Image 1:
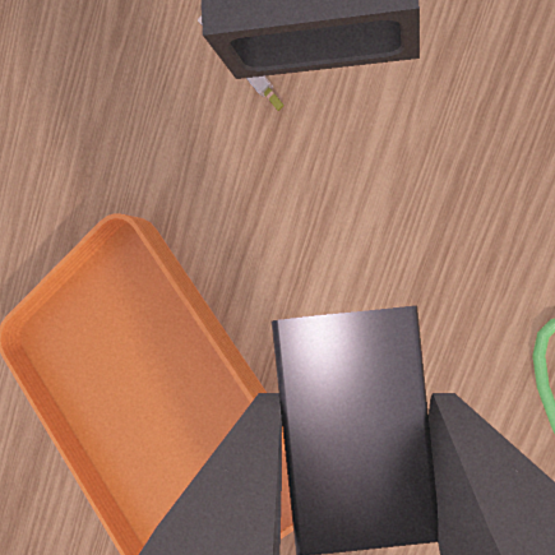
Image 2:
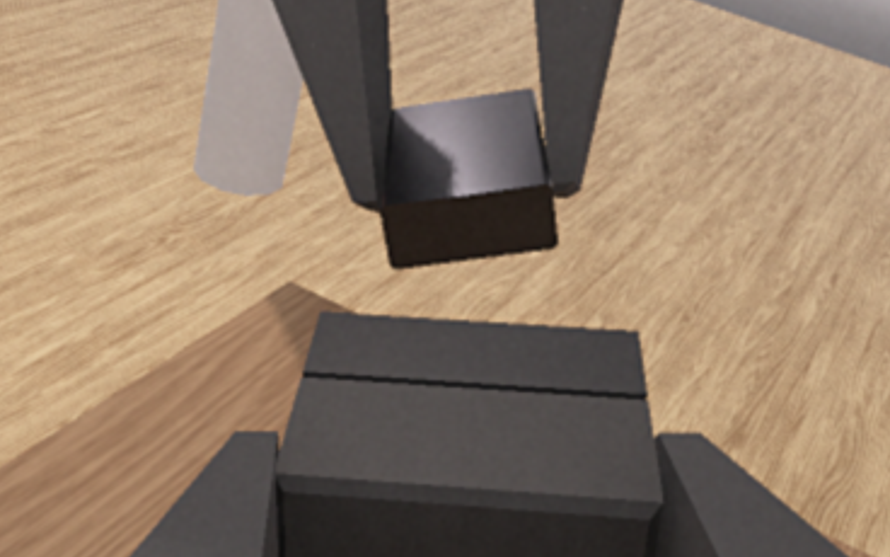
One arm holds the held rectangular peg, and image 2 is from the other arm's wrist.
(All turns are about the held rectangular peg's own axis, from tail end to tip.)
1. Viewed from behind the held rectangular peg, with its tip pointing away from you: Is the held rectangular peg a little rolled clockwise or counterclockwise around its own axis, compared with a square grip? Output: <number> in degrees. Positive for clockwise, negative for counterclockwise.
0
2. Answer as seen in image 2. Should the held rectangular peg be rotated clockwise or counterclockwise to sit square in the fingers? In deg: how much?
0 degrees
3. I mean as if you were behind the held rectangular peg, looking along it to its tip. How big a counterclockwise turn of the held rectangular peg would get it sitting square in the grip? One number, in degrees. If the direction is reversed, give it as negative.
0
